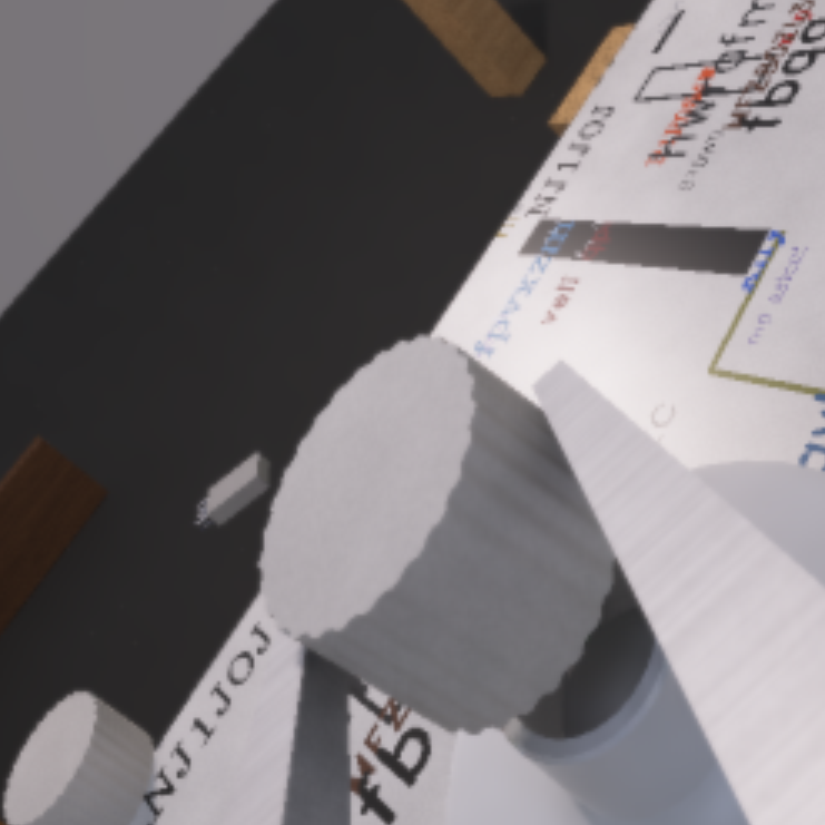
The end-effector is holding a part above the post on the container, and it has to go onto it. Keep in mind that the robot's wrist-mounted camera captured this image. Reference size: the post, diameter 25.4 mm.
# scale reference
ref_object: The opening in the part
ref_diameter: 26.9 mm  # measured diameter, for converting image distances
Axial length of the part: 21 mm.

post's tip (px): (576, 639)

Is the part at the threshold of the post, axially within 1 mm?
no
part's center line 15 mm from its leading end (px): (404, 503)
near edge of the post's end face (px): (644, 701)
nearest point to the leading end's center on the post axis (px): (507, 578)

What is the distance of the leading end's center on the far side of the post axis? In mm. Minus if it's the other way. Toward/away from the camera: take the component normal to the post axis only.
1.2

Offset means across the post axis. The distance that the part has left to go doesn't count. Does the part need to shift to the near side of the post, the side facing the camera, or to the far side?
near
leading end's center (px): (504, 570)
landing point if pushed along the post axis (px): (572, 632)
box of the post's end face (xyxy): [491, 537, 670, 757]

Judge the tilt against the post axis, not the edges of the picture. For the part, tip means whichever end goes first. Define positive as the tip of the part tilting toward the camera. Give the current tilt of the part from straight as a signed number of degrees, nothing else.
2.2

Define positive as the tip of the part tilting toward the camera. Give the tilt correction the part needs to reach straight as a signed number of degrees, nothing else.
-2.2
